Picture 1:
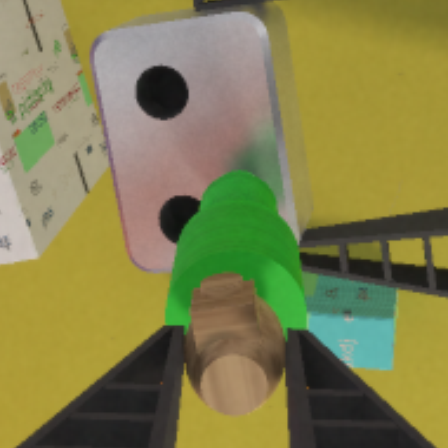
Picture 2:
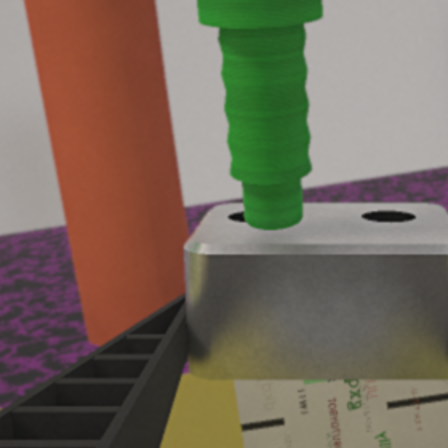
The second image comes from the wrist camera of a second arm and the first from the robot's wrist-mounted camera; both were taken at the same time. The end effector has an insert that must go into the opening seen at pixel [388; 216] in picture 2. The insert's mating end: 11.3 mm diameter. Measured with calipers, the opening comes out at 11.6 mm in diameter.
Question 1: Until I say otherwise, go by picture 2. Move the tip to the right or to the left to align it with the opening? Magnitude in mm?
23 mm right

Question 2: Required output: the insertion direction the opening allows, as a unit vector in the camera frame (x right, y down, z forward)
[0.00, 0.98, 0.19]

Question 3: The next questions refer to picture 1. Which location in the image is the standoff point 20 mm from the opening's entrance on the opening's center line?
[135, 112]

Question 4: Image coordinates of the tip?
[238, 195]

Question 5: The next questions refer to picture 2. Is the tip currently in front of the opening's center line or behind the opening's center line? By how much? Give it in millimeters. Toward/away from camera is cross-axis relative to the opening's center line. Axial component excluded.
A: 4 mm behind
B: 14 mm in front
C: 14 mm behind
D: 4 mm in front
B

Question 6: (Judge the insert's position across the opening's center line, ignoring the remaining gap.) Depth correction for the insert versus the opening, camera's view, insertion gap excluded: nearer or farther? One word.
farther

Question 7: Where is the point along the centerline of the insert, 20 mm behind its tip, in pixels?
[267, 118]

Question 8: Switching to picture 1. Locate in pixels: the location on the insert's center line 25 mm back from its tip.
[237, 234]

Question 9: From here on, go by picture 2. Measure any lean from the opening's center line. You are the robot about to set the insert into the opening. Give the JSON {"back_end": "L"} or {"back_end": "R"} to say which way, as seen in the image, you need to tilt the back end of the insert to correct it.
{"back_end": "R"}

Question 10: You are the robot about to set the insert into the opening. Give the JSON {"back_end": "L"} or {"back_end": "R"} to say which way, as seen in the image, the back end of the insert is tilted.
{"back_end": "L"}

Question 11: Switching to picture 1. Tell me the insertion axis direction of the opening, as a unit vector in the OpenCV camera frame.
[0.21, -0.26, 0.94]

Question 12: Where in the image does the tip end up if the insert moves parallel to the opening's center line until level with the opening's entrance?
[241, 192]

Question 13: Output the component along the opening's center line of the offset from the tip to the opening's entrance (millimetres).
3

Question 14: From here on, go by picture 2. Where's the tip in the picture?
[274, 218]

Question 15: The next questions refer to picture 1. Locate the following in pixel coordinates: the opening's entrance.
[161, 92]

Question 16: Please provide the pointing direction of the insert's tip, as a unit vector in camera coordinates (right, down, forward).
[0.03, -0.27, 0.96]

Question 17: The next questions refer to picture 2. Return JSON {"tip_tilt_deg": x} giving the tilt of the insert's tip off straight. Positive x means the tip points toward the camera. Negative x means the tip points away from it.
{"tip_tilt_deg": -10}

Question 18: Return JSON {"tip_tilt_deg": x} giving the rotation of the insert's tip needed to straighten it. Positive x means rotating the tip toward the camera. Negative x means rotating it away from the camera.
{"tip_tilt_deg": 10}

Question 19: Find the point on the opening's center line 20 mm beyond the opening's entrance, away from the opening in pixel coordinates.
[390, 121]

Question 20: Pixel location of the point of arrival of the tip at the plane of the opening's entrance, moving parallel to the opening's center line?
[274, 231]
